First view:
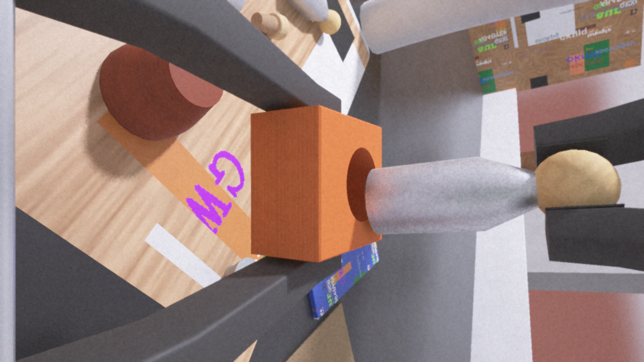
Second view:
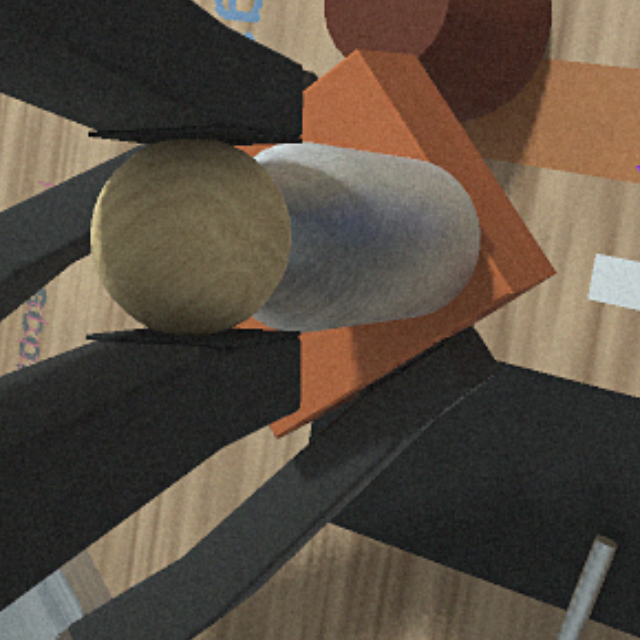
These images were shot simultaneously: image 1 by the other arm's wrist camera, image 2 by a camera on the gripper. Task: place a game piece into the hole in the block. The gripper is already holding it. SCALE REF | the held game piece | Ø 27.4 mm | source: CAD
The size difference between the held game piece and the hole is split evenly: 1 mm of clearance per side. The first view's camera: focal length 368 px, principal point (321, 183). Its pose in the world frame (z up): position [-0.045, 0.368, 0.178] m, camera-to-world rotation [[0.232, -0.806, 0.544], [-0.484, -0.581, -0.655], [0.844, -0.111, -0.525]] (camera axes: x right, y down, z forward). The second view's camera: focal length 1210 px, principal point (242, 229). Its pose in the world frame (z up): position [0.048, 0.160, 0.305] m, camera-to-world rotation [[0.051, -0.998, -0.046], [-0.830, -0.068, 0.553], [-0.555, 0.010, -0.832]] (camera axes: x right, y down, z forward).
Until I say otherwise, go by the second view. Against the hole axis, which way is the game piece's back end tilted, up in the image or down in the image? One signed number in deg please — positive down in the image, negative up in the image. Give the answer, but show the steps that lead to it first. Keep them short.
Leading end at (404, 238)
50 mm back along its center line: (264, 237)
If it were straight, that would be at (269, 272)
The difference has a component of 36.3 px up in the image
At about 7.35 px/mm, that's 36.3 / 7.35 = 4.9 mm
Its back end leans asin(4.9 / 50) = 6° that way, so its leading end points down in the image
Answer: -6

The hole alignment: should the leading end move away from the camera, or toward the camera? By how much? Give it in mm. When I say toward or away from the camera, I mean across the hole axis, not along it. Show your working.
The second view: leading end at (404, 238), hole at (341, 235)
The first view: leading end at (376, 201), hole at (363, 184)
Let g be the gap along the axis, d the offset away from the second view's camera, and s the offset downward in the second view
s ≈ 3.1 mm
In the second view it looks -10.5 mm out along the axis: 0.42 g + 0.91 d - 0.02 s = -10.5
In the first view it looks 5.6 mm out along the axis: 0.91 g - 0.38 d - 0.13 s = 5.6
Solving: g = 1.5 mm, d = -12.2 mm
Answer: away, 12.2 mm

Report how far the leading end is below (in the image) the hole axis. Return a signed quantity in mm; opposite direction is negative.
3.1

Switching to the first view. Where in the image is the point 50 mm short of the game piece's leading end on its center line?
(510, 191)

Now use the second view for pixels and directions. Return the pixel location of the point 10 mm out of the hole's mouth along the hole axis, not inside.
(317, 240)

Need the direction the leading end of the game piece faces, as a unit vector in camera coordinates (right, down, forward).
[0.50, 0.01, 0.87]

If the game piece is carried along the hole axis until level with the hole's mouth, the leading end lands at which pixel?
(407, 237)

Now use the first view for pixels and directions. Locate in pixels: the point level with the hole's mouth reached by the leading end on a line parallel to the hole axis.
(373, 201)
